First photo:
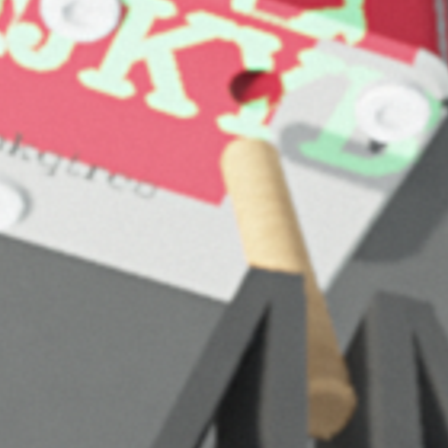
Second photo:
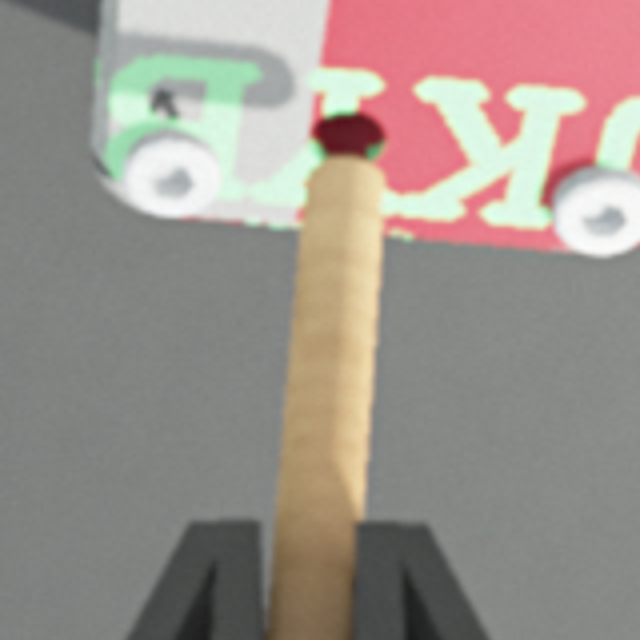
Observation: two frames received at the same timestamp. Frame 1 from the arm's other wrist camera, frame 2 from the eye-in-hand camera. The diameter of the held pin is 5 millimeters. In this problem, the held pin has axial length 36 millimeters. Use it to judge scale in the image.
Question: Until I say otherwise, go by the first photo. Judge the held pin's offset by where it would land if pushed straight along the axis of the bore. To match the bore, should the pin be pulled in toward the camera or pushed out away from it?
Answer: Pulled in

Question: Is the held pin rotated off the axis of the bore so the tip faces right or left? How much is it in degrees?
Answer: Left, 9 degrees

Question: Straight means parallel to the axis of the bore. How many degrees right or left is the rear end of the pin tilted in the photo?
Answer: 9° right.

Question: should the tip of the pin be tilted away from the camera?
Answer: no

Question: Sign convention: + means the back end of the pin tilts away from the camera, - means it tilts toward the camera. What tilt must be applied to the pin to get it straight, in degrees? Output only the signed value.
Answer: +16

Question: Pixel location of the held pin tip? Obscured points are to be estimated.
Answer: [250, 158]

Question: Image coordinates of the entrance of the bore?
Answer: [257, 89]

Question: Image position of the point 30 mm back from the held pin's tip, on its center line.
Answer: [306, 361]

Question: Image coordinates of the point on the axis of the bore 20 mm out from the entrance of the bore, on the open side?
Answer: [252, 259]

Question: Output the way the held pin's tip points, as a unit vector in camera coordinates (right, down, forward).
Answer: [-0.09, -0.42, 0.90]

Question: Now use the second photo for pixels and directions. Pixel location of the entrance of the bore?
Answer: [347, 140]

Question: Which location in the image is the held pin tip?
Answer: [345, 172]

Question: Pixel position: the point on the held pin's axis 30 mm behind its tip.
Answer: [310, 613]

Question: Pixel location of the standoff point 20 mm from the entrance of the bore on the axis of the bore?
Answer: [351, 350]

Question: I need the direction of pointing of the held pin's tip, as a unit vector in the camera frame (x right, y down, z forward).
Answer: [0.12, -0.84, 0.52]

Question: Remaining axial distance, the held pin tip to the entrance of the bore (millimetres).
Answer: 6 mm

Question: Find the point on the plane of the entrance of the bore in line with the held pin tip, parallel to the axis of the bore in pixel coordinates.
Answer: [344, 111]

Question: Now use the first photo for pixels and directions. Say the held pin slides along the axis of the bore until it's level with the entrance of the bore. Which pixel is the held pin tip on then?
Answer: [252, 108]
